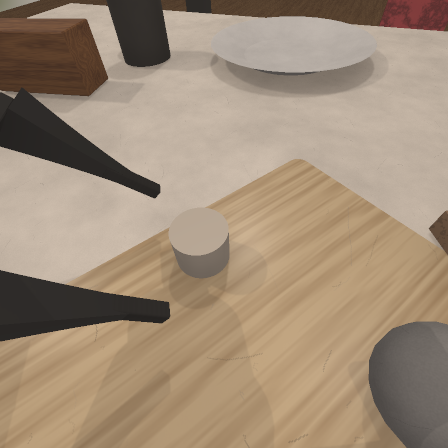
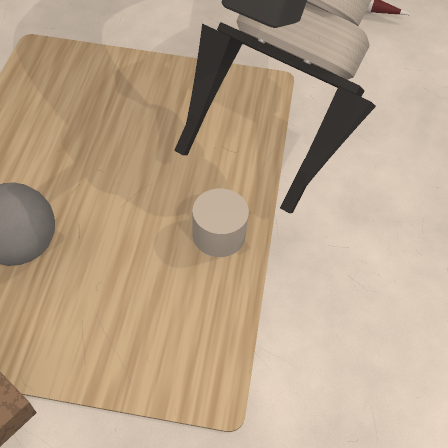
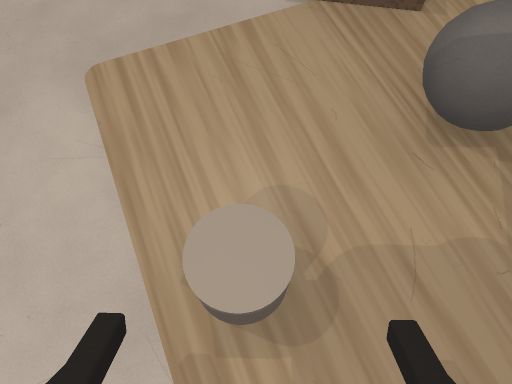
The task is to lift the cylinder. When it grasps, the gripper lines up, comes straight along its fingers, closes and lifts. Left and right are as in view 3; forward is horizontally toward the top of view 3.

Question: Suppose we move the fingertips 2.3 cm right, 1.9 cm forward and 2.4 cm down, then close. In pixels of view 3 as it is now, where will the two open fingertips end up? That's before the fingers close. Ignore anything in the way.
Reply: (211, 279) and (420, 284)

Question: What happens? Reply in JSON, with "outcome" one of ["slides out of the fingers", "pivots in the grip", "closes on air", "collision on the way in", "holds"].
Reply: {"outcome": "collision on the way in"}

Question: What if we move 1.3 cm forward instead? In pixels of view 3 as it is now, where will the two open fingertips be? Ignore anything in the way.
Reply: (132, 280) and (381, 286)

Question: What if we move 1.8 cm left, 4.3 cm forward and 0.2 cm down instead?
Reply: (96, 199) and (318, 204)
